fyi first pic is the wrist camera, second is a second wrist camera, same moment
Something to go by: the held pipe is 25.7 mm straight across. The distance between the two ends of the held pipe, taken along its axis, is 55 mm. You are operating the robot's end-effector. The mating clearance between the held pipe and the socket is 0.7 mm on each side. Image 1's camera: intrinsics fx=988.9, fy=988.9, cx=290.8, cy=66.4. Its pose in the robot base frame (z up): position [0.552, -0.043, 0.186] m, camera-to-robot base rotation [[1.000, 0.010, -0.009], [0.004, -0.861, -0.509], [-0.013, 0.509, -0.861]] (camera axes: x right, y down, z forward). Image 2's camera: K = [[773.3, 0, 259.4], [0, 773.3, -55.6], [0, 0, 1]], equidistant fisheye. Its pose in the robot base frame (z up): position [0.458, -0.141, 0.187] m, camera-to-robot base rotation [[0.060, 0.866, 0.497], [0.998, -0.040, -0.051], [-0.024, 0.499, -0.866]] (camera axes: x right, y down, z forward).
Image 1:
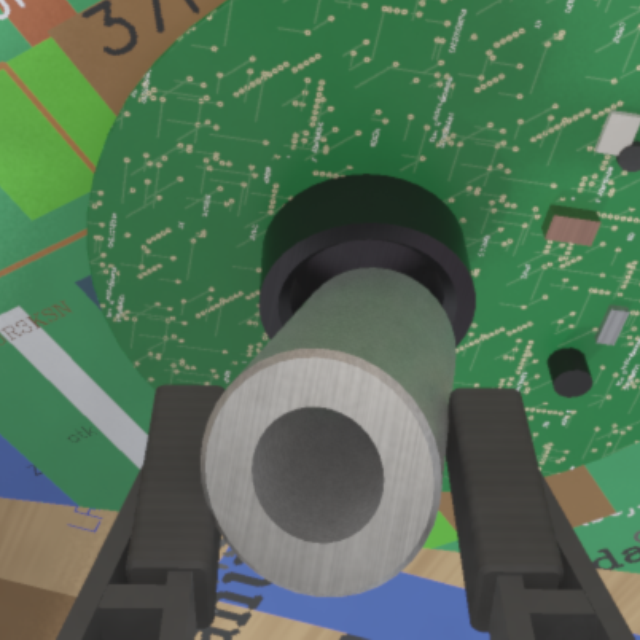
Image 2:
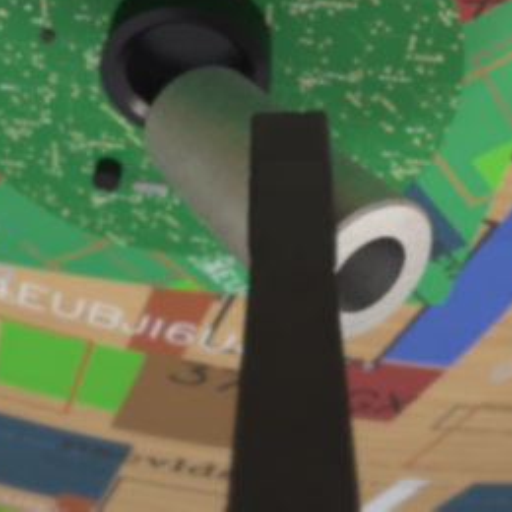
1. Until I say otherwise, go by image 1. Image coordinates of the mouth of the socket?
(367, 307)
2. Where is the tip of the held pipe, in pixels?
(374, 349)
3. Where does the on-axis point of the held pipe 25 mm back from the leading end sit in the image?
(353, 393)
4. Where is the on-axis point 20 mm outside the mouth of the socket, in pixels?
(374, 399)
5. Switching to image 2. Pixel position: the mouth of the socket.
(184, 79)
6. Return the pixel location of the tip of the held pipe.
(203, 125)
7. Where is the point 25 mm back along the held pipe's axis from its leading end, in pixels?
(266, 184)
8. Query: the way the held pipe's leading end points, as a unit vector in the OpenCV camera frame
[-0.50, -0.23, 0.83]
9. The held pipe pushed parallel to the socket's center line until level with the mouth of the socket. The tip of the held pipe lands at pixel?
(208, 78)
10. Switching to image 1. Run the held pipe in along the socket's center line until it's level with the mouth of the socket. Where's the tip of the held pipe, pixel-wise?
(369, 284)
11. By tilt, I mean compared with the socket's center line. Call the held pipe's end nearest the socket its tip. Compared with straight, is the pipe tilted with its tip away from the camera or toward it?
It's tilted with its tip away from the camera.
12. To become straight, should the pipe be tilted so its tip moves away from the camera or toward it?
It should be tilted so its tip moves toward the camera.
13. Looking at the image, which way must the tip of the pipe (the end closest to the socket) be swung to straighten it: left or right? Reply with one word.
left
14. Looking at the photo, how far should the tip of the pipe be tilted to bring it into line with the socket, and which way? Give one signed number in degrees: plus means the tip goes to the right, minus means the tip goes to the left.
-7°
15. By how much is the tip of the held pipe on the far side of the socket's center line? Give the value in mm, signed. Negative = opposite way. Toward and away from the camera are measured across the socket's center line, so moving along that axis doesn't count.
-5.3
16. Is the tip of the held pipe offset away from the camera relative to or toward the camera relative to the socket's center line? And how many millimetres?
5.3 mm toward
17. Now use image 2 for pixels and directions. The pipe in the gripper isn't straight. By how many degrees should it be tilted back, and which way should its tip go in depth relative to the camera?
19°, tip toward the camera
